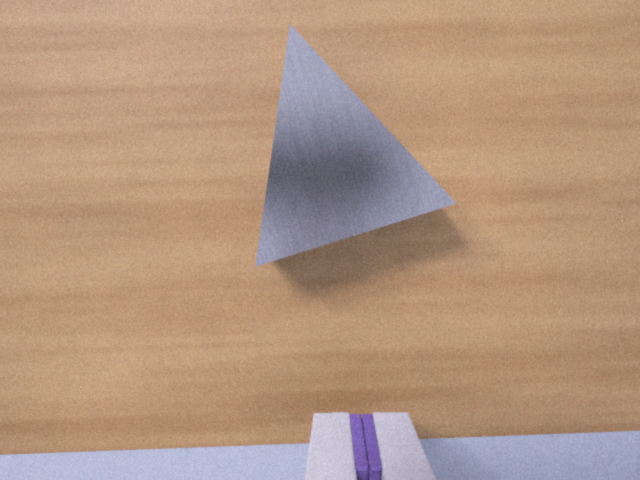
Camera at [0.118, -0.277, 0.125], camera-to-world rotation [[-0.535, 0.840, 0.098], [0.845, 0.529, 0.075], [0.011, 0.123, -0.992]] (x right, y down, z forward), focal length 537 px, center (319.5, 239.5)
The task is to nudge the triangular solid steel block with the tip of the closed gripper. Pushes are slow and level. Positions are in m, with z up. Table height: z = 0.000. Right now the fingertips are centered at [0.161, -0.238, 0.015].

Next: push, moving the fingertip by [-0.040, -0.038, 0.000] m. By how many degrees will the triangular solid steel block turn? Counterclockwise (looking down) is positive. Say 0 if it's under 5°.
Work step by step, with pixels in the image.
The push goes from [360, 443] to [310, 194].
In the image, it goes mostly up.
The center of mass is at [332, 167].
The push's line passes left of the center of mass.
Pushing up, left of the center of mass, turns it clockwise.
Answer: -18

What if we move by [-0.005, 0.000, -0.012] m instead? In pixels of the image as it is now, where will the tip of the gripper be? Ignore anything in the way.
[366, 402]

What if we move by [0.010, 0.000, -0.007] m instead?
[333, 463]
